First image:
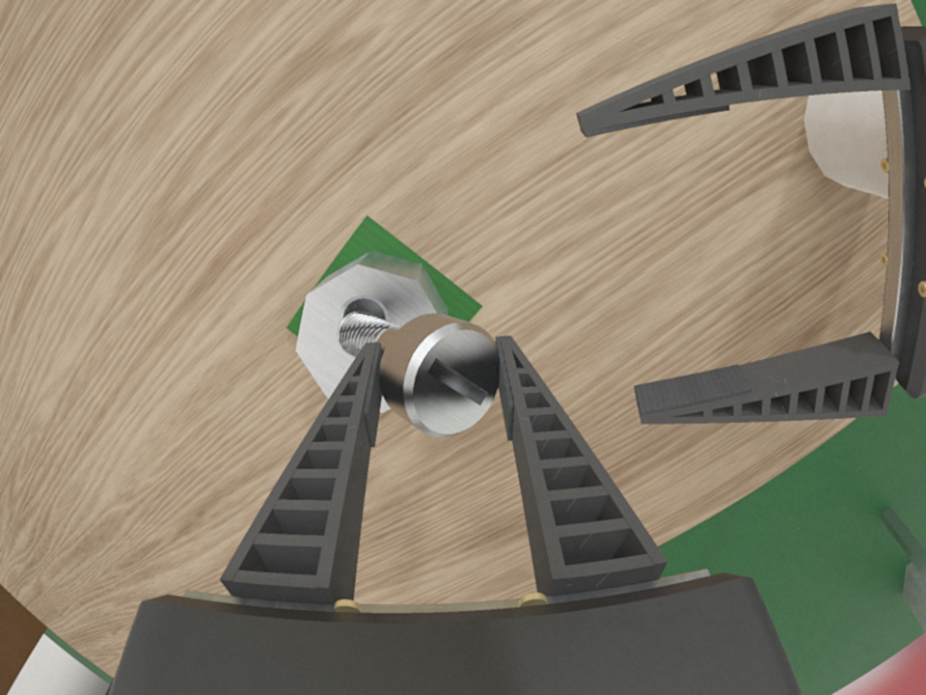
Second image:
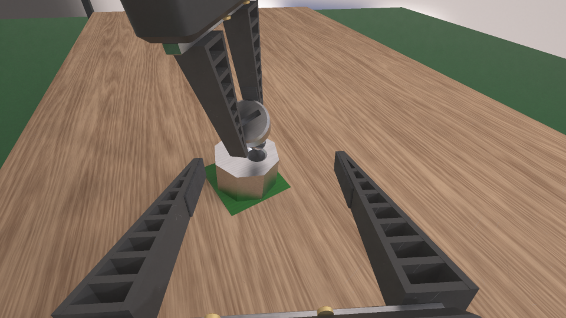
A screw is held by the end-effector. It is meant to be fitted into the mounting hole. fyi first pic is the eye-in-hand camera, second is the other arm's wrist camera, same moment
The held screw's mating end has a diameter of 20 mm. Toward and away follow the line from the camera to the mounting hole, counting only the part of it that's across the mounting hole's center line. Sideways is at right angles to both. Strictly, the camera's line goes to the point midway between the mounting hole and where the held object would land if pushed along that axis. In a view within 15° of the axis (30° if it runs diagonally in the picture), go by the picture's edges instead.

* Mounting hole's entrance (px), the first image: [363, 320]
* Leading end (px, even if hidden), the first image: [356, 332]
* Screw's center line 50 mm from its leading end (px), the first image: [415, 361]
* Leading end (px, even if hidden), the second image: [257, 142]
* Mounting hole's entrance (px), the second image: [256, 154]
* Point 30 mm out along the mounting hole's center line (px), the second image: [257, 134]
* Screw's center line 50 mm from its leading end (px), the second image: [250, 129]
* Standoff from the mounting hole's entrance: 18.4 mm
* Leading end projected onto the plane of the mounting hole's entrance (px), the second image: [256, 153]
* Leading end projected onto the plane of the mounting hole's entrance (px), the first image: [363, 320]
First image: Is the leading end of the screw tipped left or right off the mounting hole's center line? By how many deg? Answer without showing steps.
Left, 28°
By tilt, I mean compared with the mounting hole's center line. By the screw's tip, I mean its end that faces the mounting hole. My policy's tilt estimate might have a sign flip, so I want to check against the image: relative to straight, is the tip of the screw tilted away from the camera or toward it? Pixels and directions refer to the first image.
The tip is tilted away from the camera.
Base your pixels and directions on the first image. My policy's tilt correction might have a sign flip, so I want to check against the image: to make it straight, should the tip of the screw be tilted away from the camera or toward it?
The tip should be tilted toward the camera.
